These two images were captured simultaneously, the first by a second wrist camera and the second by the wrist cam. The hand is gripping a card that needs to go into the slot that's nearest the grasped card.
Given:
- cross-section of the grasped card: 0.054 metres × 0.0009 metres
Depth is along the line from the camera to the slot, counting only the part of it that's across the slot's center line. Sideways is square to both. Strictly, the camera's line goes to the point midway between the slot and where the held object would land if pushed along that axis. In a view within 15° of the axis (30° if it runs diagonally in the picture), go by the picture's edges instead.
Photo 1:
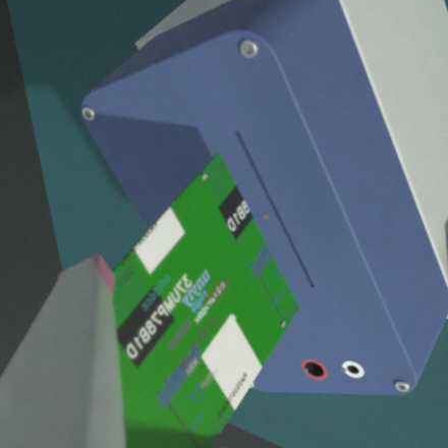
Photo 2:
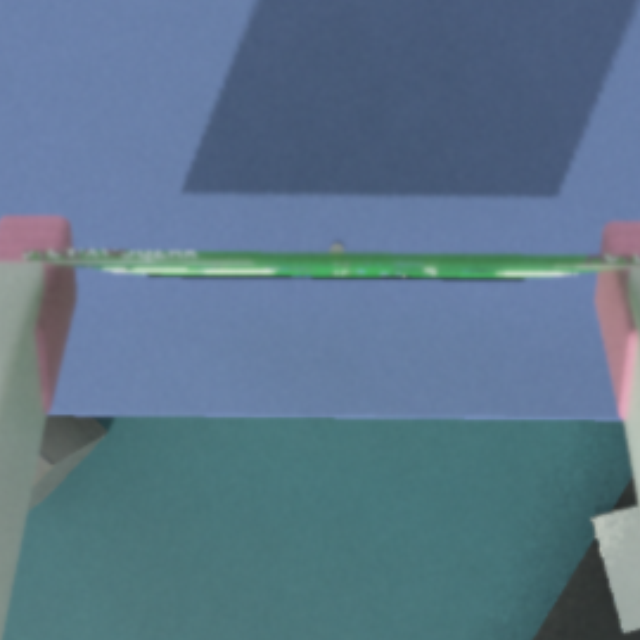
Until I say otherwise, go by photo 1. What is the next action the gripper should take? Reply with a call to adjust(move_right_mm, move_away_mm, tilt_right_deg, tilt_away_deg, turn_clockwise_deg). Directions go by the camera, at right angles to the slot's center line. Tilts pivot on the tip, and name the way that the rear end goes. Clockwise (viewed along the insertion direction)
adjust(0.1, -0.1, 0, 0, 0)
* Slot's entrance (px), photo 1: (276, 214)
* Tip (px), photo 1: (261, 234)
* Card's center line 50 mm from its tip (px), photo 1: (172, 354)
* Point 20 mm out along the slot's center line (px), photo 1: (245, 255)
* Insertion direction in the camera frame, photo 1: [0.52, -0.67, 0.53]
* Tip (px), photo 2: (336, 272)
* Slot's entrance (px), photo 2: (336, 274)
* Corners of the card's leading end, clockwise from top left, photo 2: (151, 267), (521, 271), (521, 277), (151, 274)
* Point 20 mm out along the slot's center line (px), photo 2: (336, 272)
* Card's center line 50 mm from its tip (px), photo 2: (336, 265)
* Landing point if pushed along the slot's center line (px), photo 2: (336, 273)
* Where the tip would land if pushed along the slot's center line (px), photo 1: (276, 214)
